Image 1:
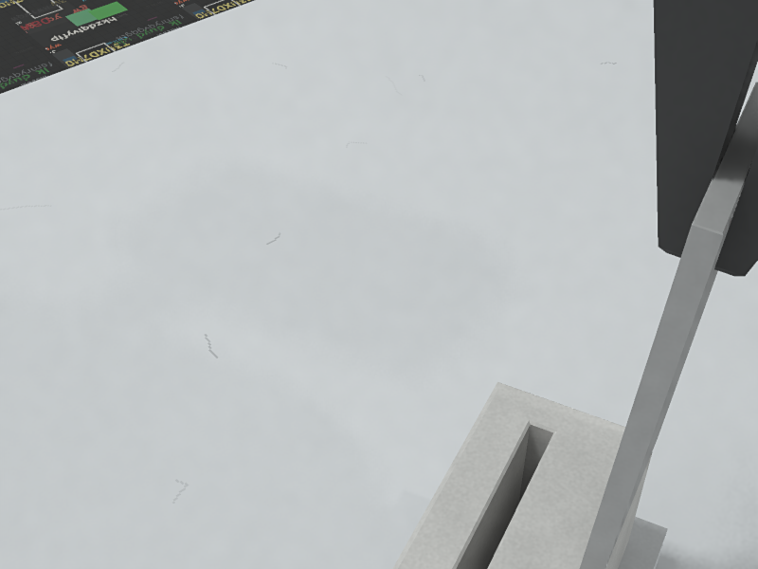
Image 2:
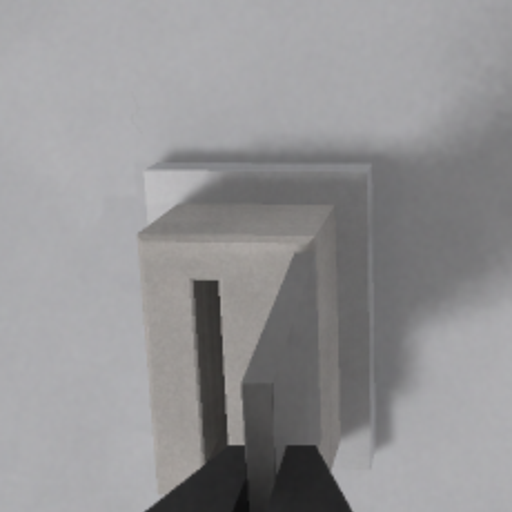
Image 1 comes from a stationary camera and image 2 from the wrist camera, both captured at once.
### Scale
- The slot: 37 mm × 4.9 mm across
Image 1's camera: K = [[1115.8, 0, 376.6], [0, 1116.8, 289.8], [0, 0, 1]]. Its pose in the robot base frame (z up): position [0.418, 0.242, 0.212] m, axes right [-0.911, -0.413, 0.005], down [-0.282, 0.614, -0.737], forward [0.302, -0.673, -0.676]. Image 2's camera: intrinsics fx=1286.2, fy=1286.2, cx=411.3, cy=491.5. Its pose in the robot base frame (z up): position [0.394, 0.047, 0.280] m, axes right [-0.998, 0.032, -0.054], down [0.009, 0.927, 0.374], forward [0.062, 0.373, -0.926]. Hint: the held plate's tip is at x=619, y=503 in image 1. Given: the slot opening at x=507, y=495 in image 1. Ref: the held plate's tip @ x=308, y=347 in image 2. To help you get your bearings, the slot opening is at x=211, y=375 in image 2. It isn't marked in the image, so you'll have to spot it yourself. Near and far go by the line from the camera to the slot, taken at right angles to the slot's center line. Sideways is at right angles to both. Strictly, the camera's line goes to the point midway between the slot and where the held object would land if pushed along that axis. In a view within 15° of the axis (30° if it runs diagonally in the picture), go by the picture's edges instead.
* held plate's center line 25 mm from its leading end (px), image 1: x=649, y=416
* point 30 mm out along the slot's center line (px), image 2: x=176, y=427
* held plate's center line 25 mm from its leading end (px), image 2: x=297, y=388
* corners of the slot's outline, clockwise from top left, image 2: x=192, y=280, x=218, y=280, x=228, y=466, x=204, y=465
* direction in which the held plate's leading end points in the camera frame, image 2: [0.00, -0.38, 0.93]
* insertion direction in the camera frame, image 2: [0.05, -0.37, 0.93]
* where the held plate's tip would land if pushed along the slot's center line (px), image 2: x=309, y=345
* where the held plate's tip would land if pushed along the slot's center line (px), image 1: x=618, y=508
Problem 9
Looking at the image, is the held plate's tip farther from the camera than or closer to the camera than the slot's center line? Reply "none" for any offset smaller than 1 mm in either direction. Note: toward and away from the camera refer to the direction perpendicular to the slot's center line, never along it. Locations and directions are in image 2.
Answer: closer
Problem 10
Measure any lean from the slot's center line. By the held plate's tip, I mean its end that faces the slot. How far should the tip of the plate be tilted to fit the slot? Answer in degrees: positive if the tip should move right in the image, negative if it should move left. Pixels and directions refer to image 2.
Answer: +3°
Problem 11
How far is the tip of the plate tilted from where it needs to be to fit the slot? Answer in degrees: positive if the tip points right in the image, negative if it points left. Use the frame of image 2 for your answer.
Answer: -3°
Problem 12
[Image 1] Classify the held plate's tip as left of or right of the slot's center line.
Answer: right
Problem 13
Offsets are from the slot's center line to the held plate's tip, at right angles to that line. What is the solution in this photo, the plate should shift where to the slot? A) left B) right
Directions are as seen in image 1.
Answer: A
